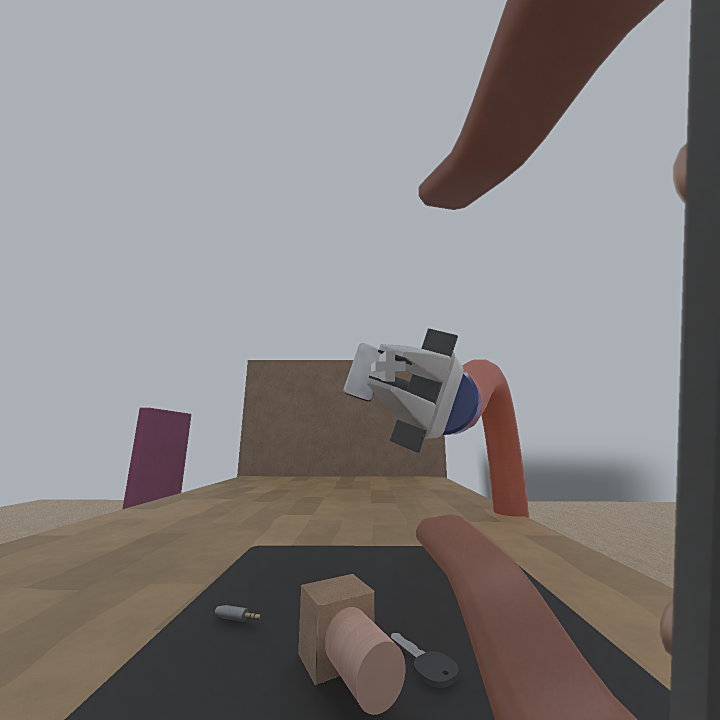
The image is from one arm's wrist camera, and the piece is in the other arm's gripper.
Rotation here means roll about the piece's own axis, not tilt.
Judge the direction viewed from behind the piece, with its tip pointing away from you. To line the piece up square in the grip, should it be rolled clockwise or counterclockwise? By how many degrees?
counterclockwise, 19°
